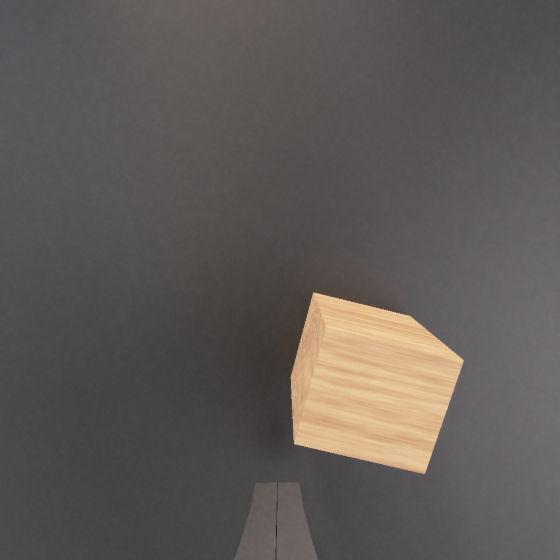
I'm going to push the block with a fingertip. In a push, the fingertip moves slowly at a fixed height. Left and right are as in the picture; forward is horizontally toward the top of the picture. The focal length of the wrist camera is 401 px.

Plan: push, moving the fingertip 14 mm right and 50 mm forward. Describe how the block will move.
It slides, and turns clockwise by about 30° (seen from above).
